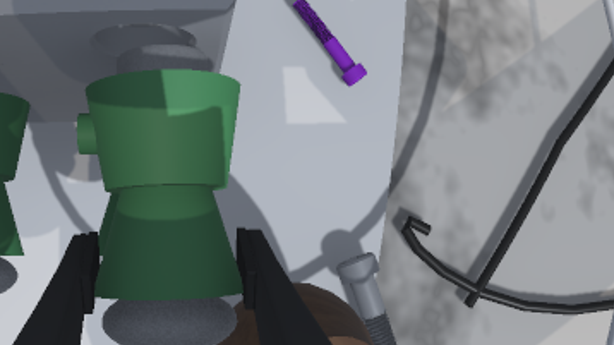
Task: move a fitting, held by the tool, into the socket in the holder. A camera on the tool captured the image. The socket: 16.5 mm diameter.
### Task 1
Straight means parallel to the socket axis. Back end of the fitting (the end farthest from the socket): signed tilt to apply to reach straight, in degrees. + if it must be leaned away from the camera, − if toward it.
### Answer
-2°

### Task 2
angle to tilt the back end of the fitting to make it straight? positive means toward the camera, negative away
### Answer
+2°

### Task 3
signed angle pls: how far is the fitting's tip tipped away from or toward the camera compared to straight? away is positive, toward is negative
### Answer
-2°

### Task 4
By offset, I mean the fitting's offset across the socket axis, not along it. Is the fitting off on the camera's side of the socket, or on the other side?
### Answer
the other side

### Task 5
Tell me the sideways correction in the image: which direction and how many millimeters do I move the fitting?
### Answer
Left, 3.2 mm

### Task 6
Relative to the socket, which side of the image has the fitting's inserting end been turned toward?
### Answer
Left

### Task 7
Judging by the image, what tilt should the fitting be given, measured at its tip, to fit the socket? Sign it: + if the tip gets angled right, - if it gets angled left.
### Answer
2°

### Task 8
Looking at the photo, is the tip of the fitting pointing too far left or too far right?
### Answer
It's pointing too far left.
